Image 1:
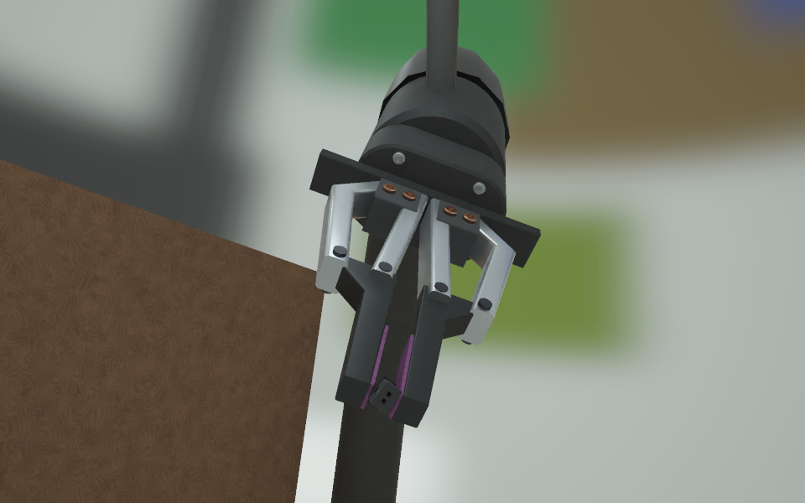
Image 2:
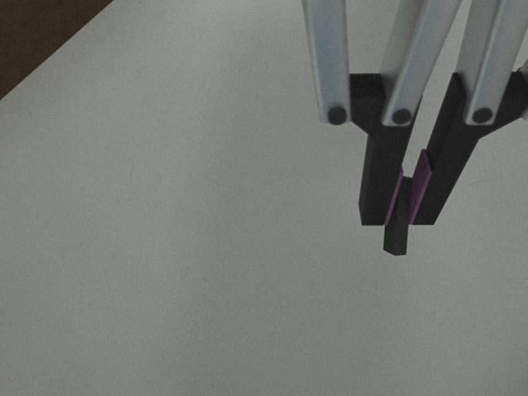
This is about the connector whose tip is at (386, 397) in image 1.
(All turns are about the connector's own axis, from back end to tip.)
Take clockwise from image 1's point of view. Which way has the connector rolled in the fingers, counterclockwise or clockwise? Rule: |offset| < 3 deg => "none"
Clockwise
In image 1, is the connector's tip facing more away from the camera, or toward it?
Toward
